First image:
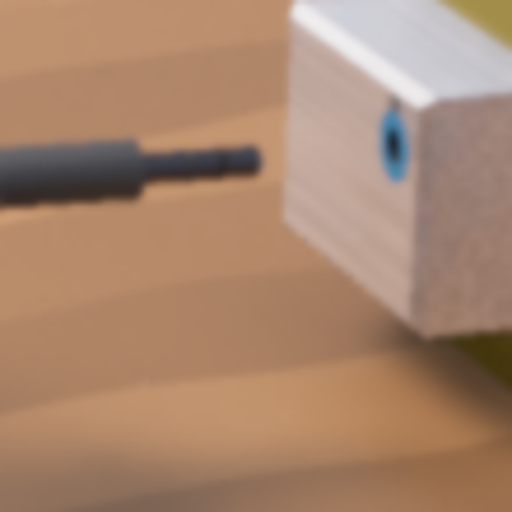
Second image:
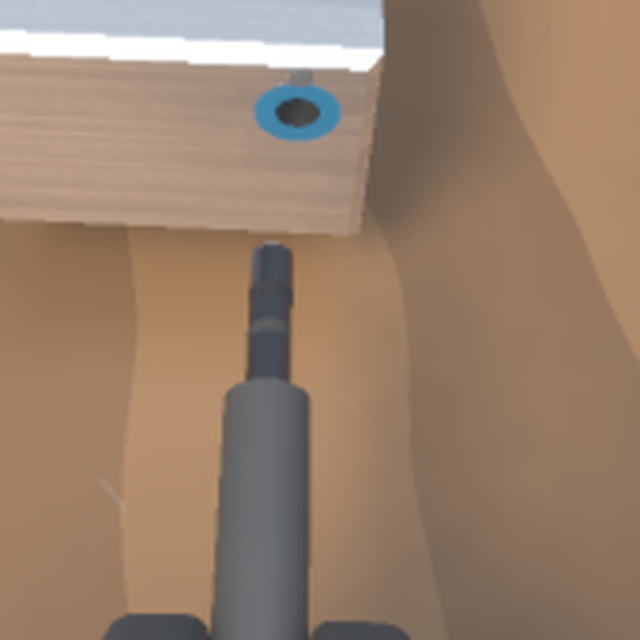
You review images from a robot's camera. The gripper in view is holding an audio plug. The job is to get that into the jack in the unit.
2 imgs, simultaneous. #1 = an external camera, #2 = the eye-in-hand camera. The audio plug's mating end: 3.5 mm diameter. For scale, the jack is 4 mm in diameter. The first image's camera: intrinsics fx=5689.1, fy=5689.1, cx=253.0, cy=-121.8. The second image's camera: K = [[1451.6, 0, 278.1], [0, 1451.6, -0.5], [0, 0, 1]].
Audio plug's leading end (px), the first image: (259, 161)
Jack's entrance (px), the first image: (394, 146)
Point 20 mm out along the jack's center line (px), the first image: (217, 162)
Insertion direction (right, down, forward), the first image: [0.93, -0.07, 0.37]
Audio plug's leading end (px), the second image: (272, 251)
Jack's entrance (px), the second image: (297, 112)
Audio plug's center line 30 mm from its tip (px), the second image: (260, 613)
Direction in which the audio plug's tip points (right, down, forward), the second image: [0.02, -0.68, 0.73]
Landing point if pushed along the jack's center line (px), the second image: (276, 118)
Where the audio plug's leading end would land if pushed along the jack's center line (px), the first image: (386, 149)
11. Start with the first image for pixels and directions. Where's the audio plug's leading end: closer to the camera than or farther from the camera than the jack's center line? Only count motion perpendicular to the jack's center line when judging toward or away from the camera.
Farther
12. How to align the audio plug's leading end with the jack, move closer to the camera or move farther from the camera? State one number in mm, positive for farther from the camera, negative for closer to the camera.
-2.0
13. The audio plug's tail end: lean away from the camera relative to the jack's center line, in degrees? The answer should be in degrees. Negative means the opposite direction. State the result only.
-0.5
